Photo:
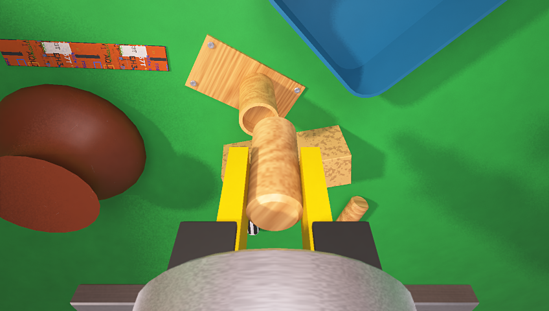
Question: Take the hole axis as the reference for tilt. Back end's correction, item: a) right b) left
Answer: a
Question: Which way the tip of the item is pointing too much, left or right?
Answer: It points too much to the right.
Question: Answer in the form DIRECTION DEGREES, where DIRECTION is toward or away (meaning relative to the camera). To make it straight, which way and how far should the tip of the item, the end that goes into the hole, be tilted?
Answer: away 2
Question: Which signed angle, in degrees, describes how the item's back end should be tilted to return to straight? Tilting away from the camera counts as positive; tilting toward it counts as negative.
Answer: -2°
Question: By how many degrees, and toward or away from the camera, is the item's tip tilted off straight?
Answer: 2 degrees, toward the camera.
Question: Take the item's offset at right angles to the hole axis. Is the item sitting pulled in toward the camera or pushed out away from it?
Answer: Pulled in toward the camera, 30.8 mm.
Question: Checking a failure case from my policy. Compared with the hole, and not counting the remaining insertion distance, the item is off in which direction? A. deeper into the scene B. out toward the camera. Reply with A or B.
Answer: B
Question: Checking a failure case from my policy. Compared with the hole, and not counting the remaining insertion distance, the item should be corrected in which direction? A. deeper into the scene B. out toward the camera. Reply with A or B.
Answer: A
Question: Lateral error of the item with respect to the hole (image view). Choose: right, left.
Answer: Right
